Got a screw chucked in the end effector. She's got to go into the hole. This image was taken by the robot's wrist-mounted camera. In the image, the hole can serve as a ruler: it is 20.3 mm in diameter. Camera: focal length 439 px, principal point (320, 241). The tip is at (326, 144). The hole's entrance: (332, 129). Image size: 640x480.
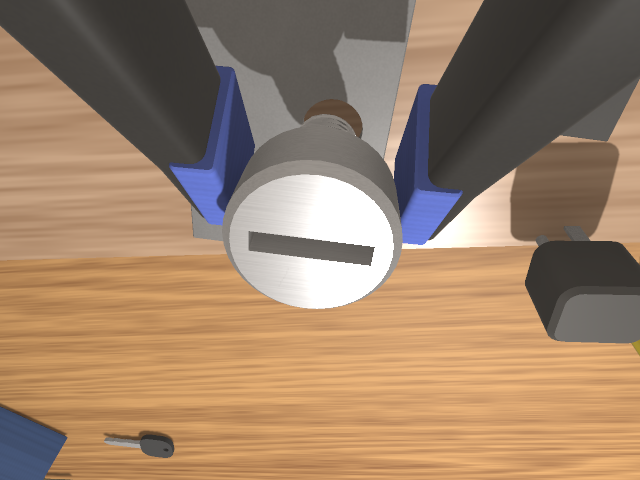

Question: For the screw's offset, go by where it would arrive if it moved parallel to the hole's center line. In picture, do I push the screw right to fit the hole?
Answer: Yes
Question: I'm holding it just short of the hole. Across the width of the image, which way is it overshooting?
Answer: To the left.
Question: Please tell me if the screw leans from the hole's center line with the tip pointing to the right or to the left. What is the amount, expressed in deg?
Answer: 0 degrees
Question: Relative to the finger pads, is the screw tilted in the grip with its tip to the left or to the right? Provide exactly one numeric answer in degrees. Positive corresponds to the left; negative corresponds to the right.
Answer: 1
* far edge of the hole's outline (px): (327, 157)
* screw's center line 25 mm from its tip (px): (320, 181)
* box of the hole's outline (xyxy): [302, 99, 362, 157]
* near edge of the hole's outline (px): (337, 99)
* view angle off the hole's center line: 21 degrees
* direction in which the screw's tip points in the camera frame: [0.07, -0.57, 0.82]
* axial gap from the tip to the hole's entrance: 13 mm
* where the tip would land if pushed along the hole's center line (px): (328, 129)
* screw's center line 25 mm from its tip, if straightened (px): (320, 181)
